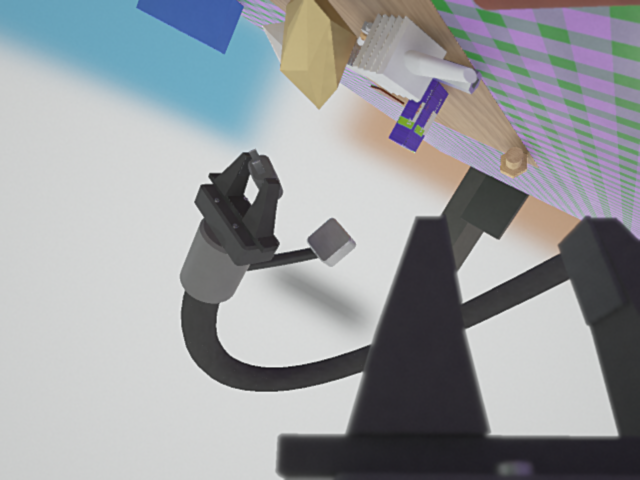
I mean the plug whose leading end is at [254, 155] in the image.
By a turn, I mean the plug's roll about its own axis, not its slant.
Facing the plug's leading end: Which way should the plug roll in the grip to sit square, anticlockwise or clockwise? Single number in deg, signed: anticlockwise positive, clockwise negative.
+16

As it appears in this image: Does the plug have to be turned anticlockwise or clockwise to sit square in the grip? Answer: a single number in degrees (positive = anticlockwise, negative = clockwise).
+16

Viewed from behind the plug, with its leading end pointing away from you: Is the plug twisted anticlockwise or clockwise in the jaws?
Anticlockwise

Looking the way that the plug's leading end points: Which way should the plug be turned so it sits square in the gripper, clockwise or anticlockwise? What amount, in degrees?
16° clockwise
